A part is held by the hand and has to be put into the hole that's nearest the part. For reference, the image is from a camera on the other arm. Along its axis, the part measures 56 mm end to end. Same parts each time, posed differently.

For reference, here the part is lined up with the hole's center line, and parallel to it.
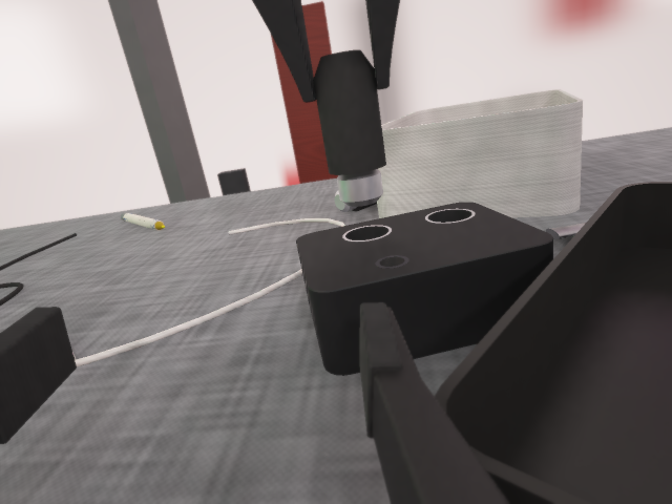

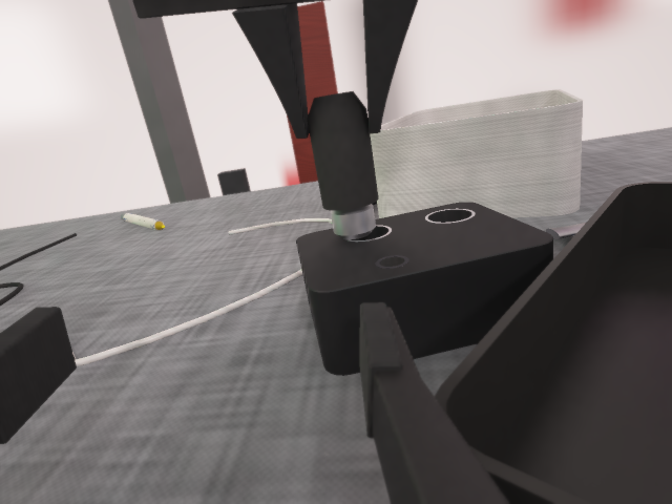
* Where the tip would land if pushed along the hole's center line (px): [355, 234]

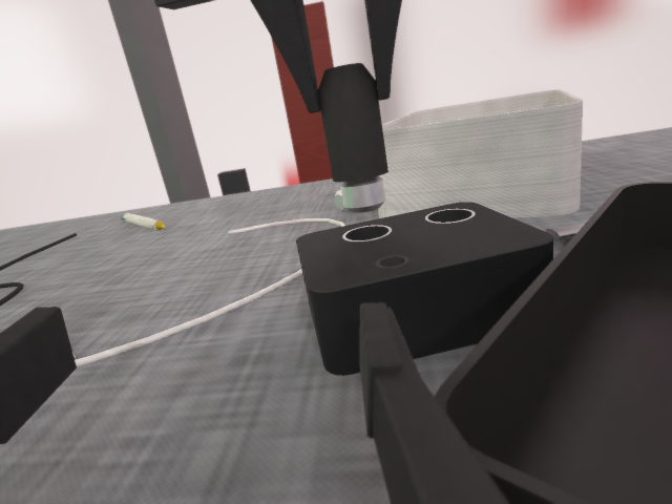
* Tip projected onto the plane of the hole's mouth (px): [368, 229]

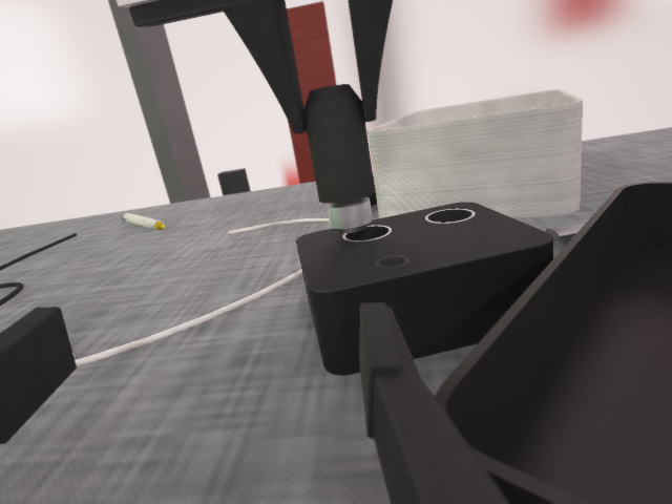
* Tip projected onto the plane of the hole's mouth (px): [353, 235]

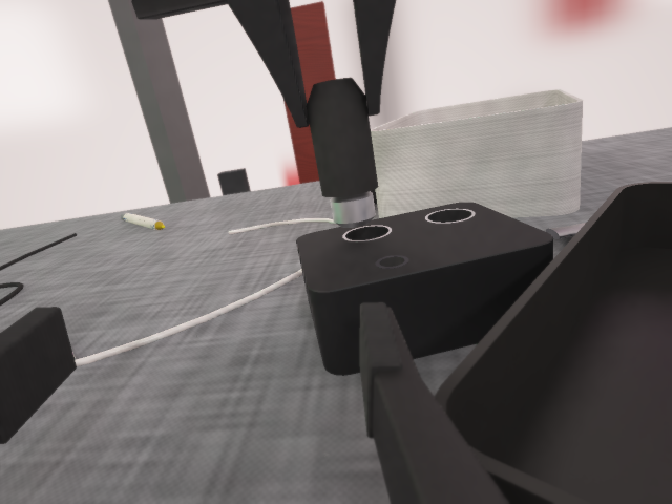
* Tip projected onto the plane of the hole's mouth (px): [357, 234]
